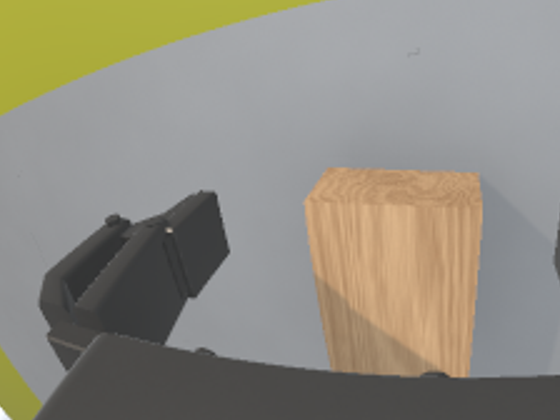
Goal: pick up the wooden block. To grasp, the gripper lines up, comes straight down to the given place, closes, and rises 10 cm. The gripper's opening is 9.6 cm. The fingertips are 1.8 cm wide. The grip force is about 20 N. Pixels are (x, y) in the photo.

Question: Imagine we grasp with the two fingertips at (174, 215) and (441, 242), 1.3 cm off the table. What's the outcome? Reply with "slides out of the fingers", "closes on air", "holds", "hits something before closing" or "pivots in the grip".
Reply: hits something before closing
